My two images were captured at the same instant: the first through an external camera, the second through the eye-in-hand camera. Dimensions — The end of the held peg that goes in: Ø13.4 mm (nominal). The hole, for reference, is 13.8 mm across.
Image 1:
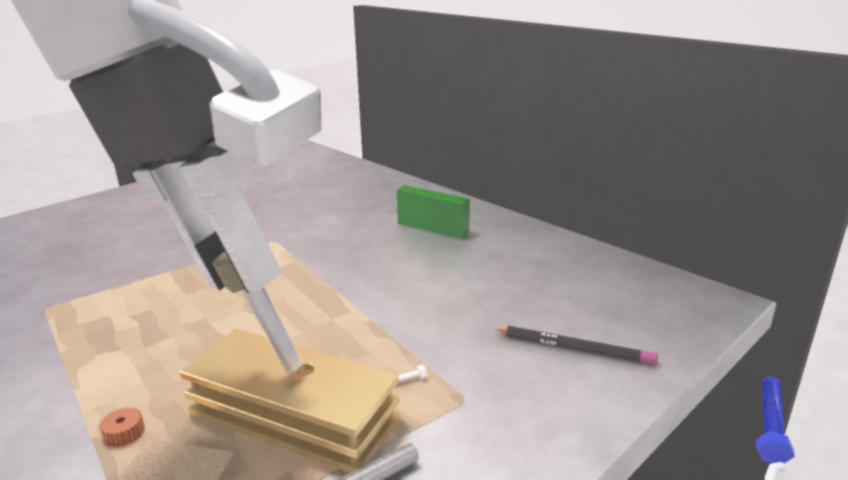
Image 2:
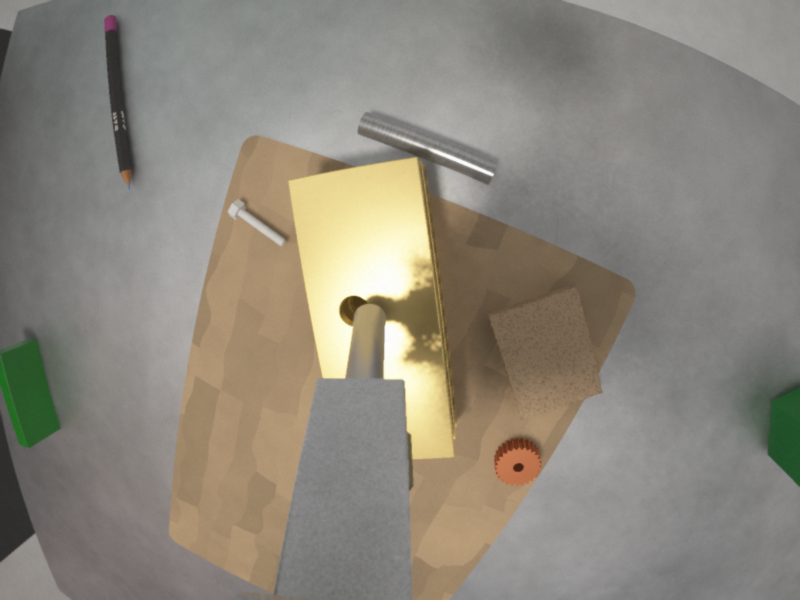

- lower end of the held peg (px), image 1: (294, 368)
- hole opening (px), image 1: (304, 369)
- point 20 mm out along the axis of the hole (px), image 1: (301, 345)
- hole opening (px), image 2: (354, 311)
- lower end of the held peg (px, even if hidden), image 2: (370, 315)
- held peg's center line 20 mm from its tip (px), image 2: (367, 342)
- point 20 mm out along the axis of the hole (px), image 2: (342, 323)
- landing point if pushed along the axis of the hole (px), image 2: (373, 311)
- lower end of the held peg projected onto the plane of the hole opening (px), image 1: (295, 375)
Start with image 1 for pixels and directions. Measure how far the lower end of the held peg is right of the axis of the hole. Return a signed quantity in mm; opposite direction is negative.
-6.2
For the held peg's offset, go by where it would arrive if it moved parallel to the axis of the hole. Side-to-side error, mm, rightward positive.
-6.2 mm
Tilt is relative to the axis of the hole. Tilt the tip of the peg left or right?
Left
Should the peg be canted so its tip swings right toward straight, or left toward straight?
Left
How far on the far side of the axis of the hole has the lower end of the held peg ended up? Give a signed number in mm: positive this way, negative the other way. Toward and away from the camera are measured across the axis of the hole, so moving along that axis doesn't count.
-5.8
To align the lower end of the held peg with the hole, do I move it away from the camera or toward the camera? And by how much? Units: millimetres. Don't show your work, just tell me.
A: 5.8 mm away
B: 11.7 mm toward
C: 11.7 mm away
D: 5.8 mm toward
A
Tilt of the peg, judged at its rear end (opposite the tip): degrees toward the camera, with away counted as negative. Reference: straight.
-6°
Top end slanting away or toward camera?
away
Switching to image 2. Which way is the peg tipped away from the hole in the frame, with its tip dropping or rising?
rising
